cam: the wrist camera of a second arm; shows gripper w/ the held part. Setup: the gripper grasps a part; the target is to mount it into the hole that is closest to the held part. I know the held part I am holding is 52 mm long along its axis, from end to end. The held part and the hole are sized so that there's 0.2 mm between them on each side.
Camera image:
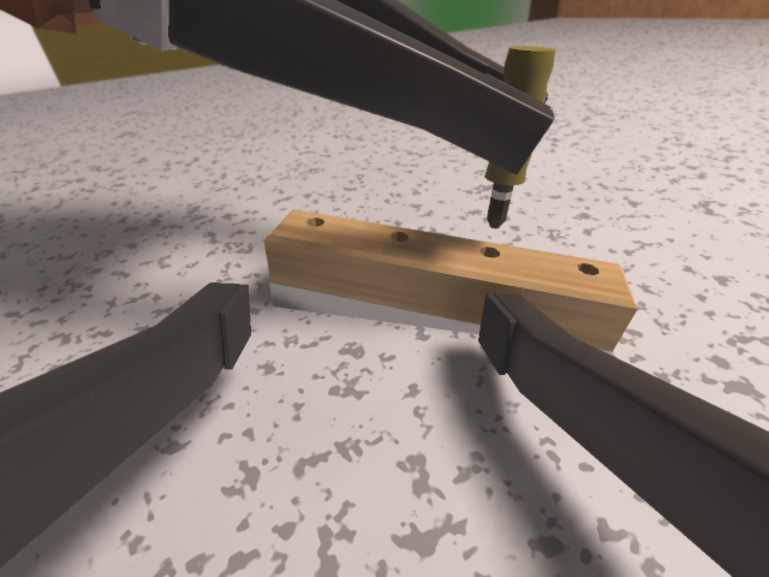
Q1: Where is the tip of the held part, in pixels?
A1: (494, 226)

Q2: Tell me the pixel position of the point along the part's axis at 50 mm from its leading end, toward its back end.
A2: (530, 56)

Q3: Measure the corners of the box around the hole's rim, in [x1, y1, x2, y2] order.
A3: [480, 246, 499, 257]

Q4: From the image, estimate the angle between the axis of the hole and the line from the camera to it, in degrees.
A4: 59°

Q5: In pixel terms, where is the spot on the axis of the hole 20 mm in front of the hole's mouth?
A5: (503, 199)

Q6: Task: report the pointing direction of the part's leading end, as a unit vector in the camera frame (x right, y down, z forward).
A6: [-0.02, 0.79, 0.61]

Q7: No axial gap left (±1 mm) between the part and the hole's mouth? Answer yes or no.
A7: no

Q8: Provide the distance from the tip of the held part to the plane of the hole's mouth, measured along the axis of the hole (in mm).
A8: 8.5 mm

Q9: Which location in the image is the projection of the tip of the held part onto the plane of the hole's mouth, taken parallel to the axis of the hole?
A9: (489, 247)

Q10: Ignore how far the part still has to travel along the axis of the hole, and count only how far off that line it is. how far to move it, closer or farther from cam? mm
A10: closer, 2.7 mm

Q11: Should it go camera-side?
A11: Yes.

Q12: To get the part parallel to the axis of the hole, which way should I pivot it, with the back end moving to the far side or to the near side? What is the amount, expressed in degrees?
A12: 0°

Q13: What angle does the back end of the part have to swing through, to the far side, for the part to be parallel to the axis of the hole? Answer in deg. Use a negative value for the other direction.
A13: 0

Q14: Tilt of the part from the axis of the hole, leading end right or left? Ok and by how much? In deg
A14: right, 2°

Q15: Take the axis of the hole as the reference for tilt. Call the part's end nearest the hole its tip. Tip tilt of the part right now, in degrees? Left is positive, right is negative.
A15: -2°
